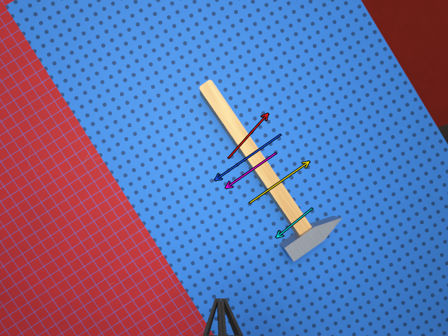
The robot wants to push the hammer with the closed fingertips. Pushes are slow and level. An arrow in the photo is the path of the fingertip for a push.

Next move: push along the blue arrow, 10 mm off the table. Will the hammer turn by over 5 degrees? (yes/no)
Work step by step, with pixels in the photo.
The push goes from [280, 134] to [215, 179].
In the photo, it goes mostly left.
The center of mass is at [298, 225].
The push's line passes above the center of mass.
Pushing left, above the center of mass, turns it counterclockwise.
Answer: yes
